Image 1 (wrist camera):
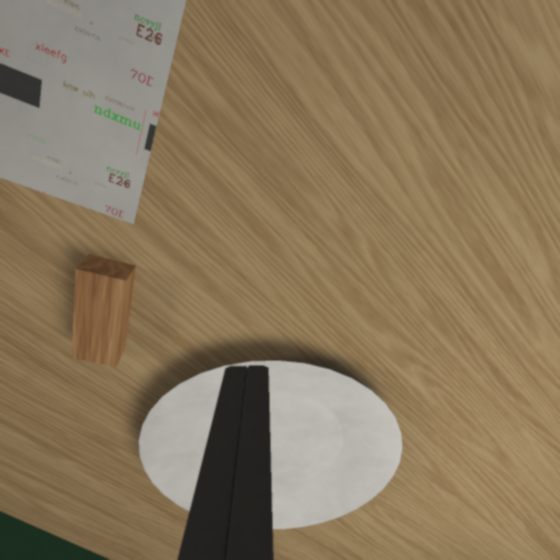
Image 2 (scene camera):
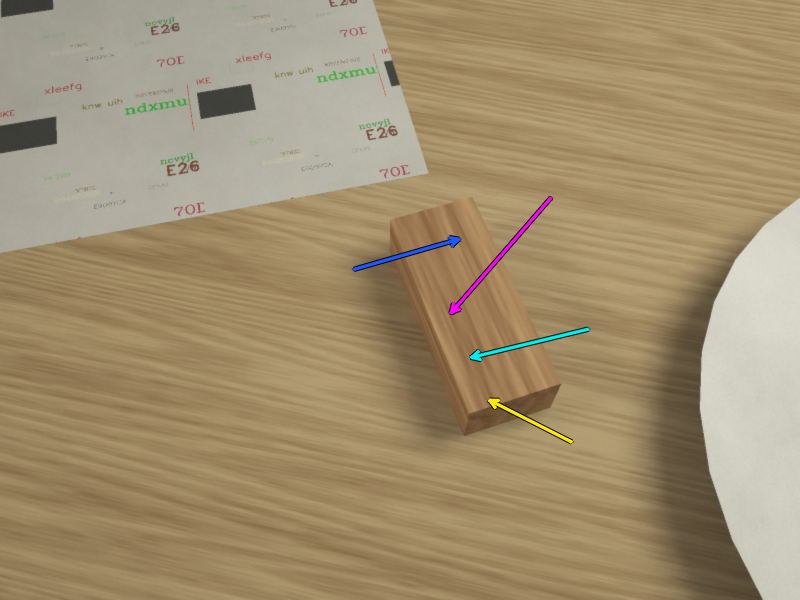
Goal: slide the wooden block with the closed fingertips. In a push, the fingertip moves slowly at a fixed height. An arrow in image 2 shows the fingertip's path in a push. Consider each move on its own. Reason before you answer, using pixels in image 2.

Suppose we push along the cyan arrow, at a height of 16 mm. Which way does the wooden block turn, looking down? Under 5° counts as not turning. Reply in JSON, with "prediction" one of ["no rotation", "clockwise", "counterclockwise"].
Center of mass: [468, 311]
Path: [587, 329] to [471, 357]
Looking along the push, its line passes 21 mm left of the center of mass.
Pushing on the left turns it clockwise.
Answer: {"prediction": "clockwise"}

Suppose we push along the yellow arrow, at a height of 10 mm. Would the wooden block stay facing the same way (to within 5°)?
Center of mass: [468, 311]
Path: [571, 441] to [489, 400]
Looking along the push, its line passes 29 mm left of the center of mass.
Pushing on the left turns it clockwise.
Answer: No.

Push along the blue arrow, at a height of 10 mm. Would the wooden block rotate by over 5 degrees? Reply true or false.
Center of mass: [468, 311]
Path: [354, 269] to [458, 239]
Looking along the push, its line passes 36 mm left of the center of mass.
Pushing on the left turns it clockwise.
Answer: true
